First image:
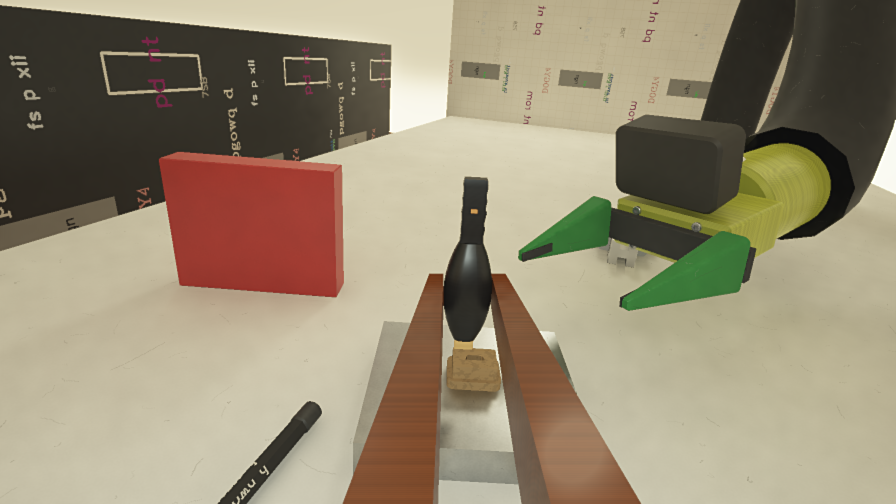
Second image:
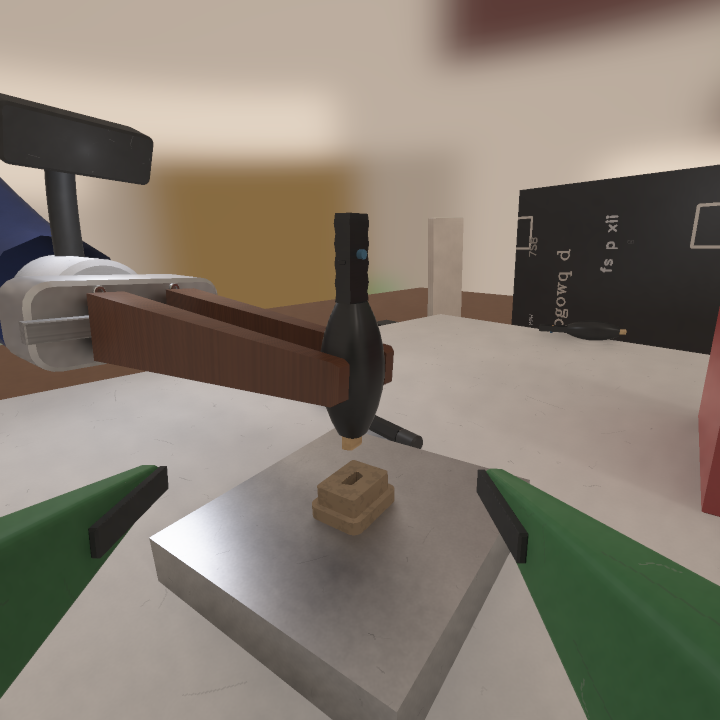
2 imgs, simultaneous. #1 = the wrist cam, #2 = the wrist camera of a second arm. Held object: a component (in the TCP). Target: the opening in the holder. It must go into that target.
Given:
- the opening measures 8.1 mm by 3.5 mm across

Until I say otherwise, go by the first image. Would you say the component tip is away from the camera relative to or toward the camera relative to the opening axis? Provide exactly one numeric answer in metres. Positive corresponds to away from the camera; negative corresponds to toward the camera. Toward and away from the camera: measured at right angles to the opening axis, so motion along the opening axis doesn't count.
-0.005

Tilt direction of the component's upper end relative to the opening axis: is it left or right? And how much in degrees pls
1° left

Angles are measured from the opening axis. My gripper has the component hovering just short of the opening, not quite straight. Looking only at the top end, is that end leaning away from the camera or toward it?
Away from the camera.

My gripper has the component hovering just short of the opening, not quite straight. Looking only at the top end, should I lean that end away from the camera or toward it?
Toward the camera.
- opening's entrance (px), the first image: [474, 357]
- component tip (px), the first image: [463, 347]
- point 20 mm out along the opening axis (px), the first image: [479, 316]
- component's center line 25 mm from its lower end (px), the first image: [467, 292]
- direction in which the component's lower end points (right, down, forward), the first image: [-0.06, 0.93, 0.35]
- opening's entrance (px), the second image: [353, 478]
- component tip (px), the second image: [352, 446]
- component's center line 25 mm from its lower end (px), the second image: [352, 371]
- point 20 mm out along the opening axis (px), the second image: [350, 419]
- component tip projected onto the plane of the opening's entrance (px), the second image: [353, 466]
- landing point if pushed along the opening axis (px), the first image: [461, 362]
